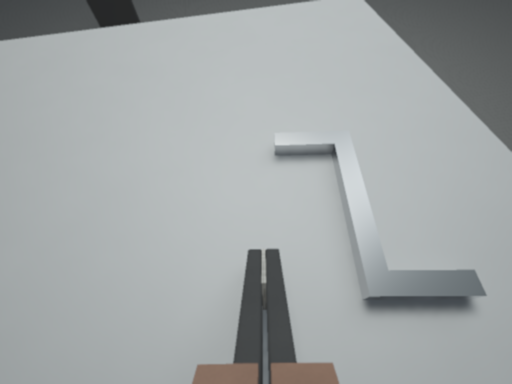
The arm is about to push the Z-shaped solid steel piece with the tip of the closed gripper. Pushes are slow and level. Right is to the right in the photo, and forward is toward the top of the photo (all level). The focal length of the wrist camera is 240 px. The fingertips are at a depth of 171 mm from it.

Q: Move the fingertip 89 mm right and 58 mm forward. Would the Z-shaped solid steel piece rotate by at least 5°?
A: No.

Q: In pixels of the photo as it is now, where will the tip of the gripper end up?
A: [370, 187]

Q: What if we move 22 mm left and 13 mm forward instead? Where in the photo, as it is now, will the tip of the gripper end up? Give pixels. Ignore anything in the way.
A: [234, 242]

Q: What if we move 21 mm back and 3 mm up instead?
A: [264, 290]

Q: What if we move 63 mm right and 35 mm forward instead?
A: [344, 213]
